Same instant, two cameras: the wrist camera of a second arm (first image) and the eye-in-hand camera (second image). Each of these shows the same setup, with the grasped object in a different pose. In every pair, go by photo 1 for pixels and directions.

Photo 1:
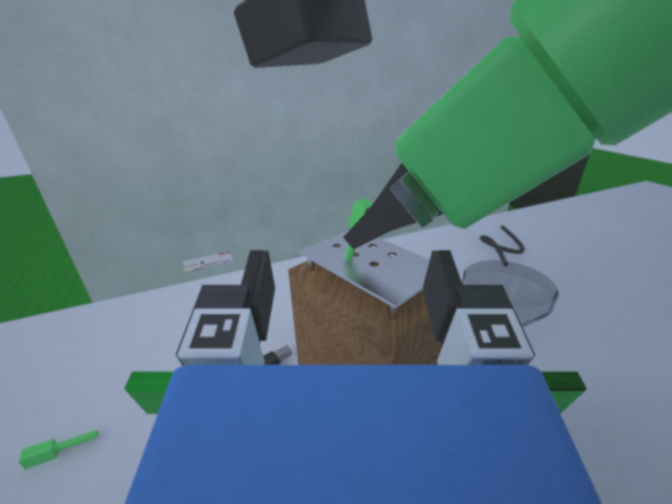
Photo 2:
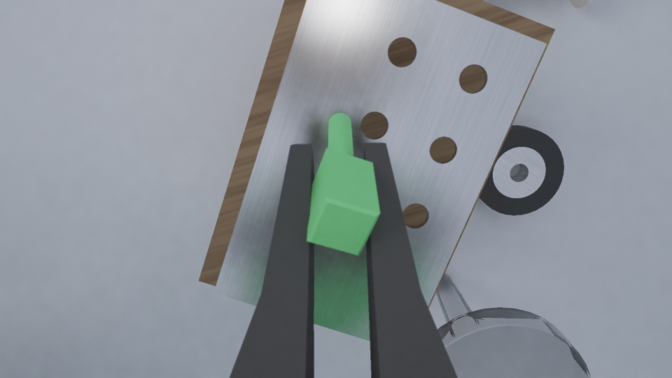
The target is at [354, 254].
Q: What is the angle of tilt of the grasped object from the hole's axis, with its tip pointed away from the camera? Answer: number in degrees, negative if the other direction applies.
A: 7.4
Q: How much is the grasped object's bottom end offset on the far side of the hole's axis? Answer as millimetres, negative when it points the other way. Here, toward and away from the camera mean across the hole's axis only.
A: -7
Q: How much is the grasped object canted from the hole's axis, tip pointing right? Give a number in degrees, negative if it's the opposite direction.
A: -14.2
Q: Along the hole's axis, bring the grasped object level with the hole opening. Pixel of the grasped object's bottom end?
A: [348, 259]
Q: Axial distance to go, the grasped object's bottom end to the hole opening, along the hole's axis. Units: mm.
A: 1 mm

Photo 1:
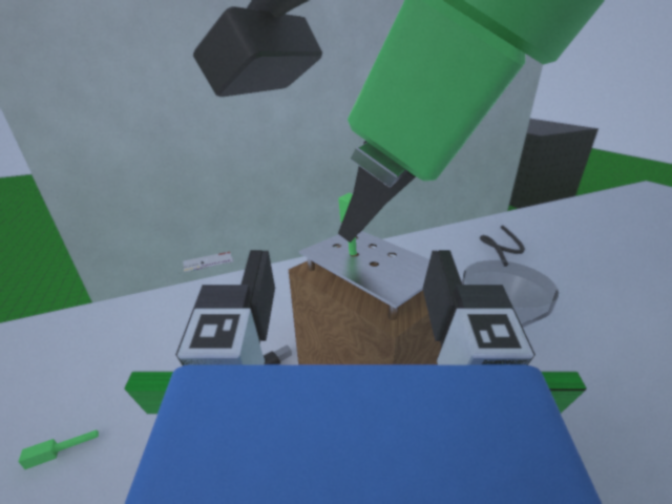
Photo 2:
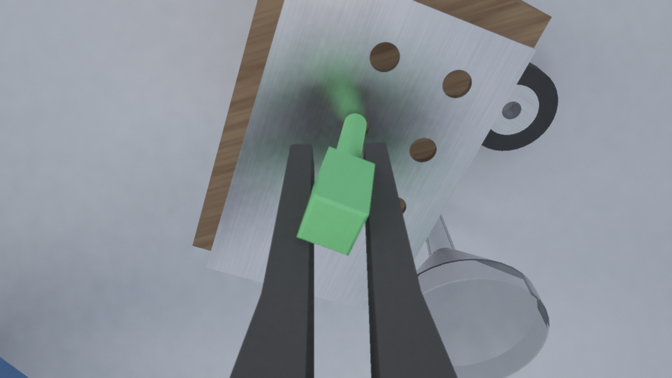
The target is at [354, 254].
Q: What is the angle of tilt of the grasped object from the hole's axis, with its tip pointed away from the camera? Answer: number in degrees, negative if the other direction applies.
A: 6.7
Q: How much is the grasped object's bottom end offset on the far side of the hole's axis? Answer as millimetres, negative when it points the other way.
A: 1
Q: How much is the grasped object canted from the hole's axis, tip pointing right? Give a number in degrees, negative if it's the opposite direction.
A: 3.4
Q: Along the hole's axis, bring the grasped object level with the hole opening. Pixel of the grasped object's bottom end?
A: [352, 254]
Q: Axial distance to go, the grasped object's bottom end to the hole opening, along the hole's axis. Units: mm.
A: 0 mm

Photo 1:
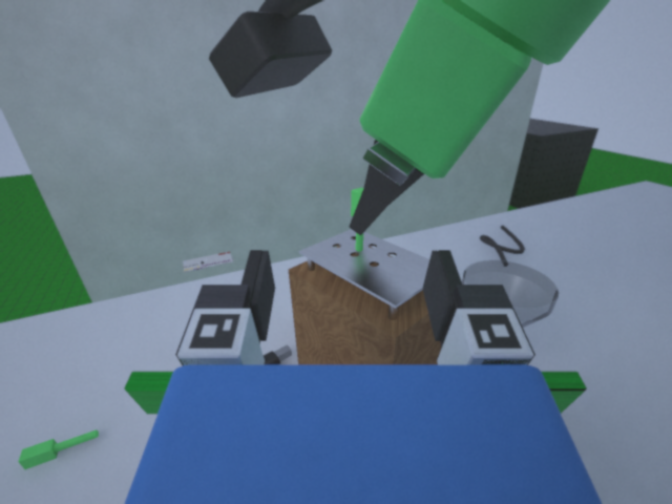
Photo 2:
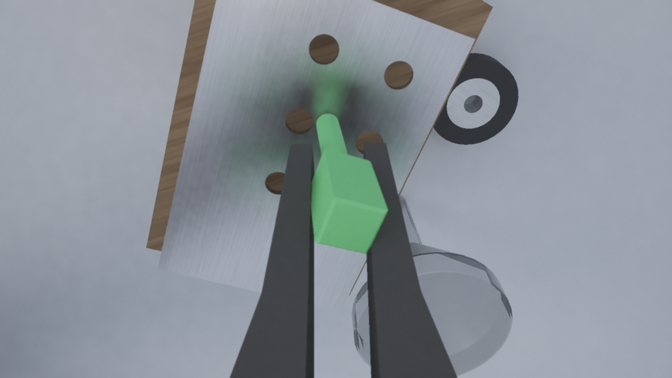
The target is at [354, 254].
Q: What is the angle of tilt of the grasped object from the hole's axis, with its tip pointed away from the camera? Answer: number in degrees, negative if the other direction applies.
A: -3.2
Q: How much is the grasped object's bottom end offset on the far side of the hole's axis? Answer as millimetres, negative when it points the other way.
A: 6
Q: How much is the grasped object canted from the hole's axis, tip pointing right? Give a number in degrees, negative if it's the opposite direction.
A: -1.3
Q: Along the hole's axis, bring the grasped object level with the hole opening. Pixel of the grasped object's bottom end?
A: [359, 250]
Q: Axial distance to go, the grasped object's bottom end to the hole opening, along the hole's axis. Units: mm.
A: 0 mm

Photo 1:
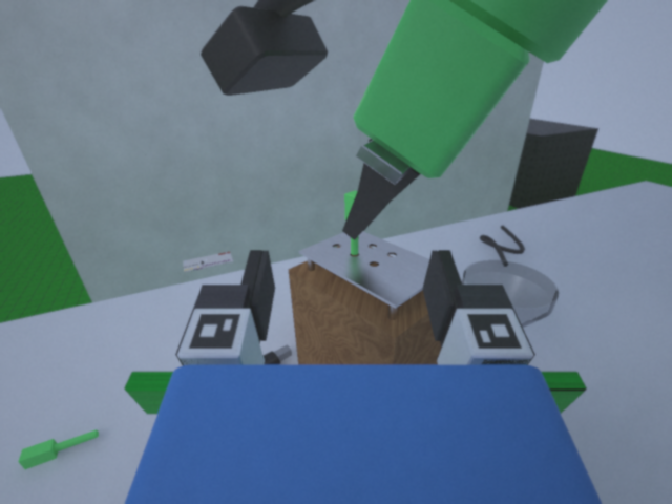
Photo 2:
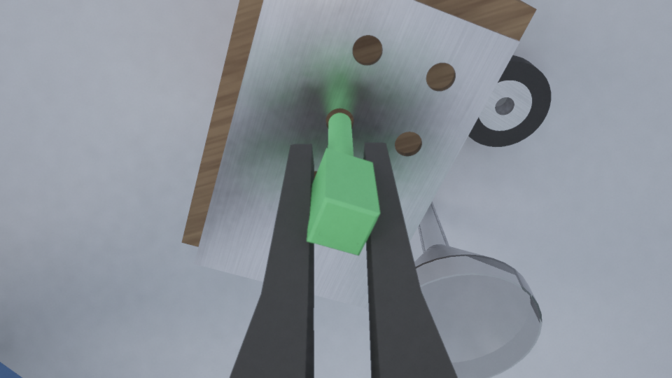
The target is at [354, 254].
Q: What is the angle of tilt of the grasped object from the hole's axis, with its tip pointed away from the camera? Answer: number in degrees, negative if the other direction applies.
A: 0.0
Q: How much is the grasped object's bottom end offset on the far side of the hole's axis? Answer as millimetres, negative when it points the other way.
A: 0
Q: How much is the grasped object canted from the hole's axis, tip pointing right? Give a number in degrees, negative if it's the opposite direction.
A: 0.0
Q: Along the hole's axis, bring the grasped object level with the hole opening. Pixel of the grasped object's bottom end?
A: [354, 254]
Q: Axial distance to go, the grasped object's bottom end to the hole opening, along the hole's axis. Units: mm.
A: 1 mm
